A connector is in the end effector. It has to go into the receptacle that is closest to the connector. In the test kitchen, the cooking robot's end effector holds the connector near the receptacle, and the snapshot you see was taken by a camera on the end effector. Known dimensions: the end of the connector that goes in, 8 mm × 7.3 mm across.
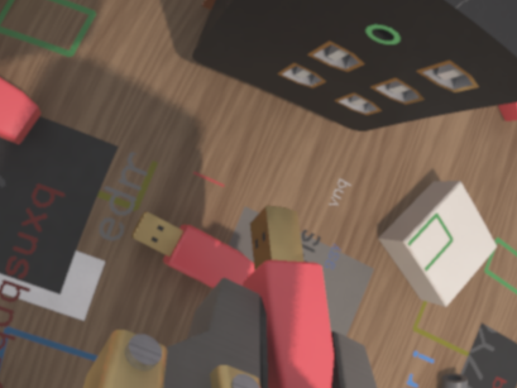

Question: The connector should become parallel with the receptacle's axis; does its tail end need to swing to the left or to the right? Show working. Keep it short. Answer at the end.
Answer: Tip at x=274, y=215
30 mm back along its center line: x=291, y=365
If it were straight, that would be at x=229, y=358
The difference has a component of 59.0 px to the right
At about 5.22 px/mm, that's 59.0 / 5.22 = 11.3 mm
Its tail end leans asin(11.3 / 30) = 22° that way, so its tip points to the left
Answer: Left
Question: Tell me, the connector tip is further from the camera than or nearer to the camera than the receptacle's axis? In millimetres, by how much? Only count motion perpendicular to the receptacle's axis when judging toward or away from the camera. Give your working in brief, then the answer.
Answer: Tip at x=274, y=215, receptacle at x=337, y=57
Gap along the axis ≈ 39.2 mm
Pushed straight in, it lands at x=331, y=46
Its miss has a component of 9.4 px nearer to the camera
Scale that way ≈ 1.99 px/mm
Offset = 9.4 / 1.99 = 4.7 mm
Answer: Nearer, 4.7 mm
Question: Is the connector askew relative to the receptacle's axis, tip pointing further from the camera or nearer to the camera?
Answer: Further
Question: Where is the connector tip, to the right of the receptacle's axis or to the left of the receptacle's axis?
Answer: Left
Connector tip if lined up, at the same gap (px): x=282, y=220
